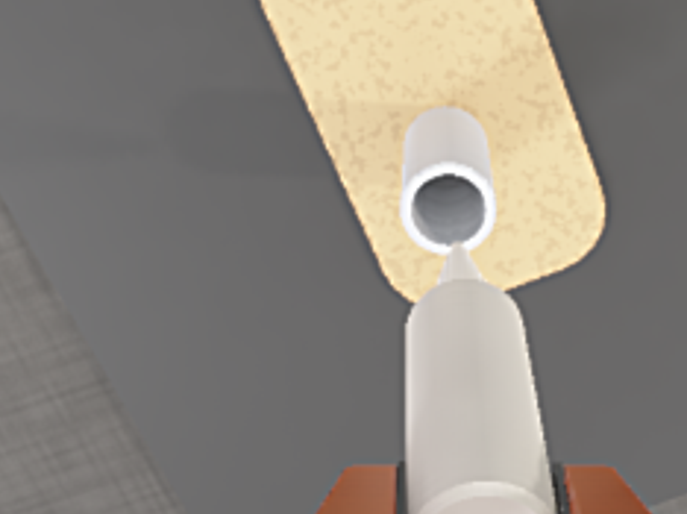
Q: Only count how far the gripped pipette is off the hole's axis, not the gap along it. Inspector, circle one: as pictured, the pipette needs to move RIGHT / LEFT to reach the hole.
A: Left
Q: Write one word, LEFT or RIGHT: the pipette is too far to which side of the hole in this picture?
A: RIGHT
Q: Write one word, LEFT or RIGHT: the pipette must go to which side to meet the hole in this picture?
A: LEFT
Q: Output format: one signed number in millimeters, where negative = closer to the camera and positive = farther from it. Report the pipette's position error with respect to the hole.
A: 3.0
